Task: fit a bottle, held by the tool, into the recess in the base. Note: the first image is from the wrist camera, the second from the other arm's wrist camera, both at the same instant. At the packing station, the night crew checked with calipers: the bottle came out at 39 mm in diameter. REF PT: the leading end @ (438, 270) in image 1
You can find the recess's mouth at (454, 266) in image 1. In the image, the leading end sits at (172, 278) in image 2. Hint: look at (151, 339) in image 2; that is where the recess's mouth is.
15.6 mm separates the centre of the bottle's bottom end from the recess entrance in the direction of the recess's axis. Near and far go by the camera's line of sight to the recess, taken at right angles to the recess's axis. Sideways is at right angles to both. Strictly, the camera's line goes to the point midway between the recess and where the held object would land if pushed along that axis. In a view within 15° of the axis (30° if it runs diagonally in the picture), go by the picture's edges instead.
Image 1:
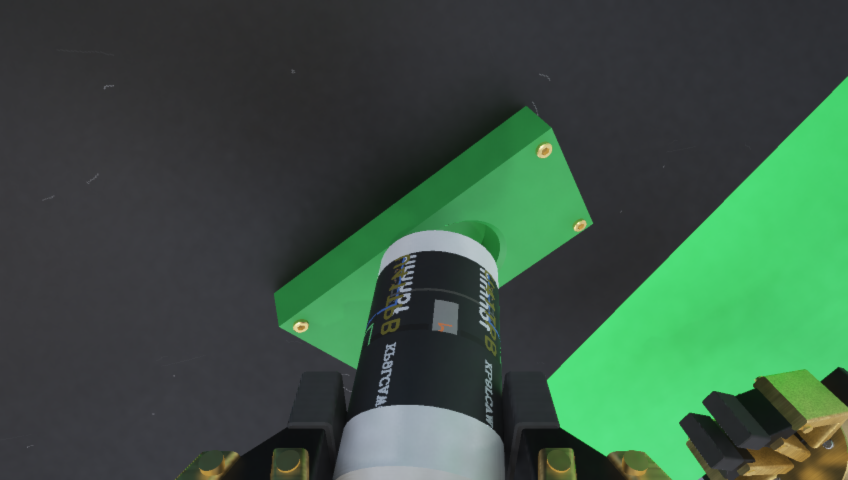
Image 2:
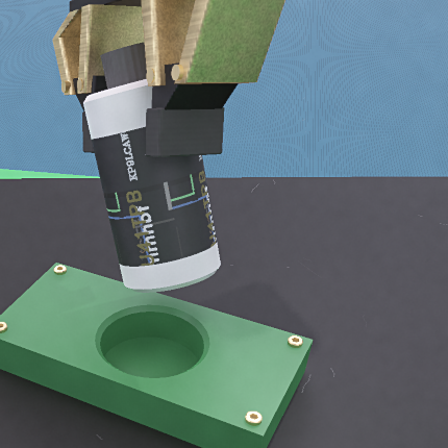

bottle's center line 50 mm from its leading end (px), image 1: (425, 409)
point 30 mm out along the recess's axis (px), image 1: (487, 324)
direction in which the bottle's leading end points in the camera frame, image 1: [0.09, -0.68, 0.73]
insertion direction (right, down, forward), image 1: [-0.33, -0.63, 0.70]
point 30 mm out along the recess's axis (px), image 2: (155, 276)
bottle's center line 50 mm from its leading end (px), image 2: (147, 151)
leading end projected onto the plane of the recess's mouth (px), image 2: (170, 309)
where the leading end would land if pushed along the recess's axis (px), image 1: (423, 241)
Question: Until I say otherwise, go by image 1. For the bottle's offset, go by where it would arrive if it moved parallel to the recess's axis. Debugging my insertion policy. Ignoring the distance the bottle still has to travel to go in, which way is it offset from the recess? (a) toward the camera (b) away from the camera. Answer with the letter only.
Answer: a
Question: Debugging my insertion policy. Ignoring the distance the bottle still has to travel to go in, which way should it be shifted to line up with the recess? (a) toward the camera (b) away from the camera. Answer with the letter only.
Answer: b
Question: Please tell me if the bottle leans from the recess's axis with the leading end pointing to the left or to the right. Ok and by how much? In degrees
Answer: right, 23°
